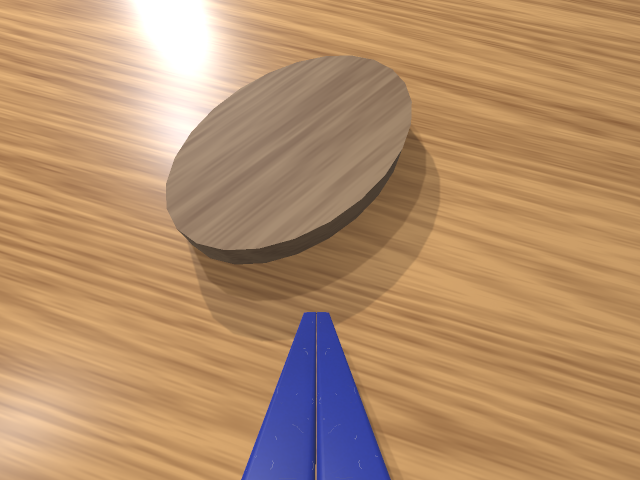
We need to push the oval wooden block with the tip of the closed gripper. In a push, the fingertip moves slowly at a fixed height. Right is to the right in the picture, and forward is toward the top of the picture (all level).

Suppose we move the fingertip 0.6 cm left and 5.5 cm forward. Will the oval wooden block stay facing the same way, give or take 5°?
Yes

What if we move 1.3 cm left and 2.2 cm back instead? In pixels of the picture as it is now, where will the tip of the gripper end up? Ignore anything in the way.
(282, 377)
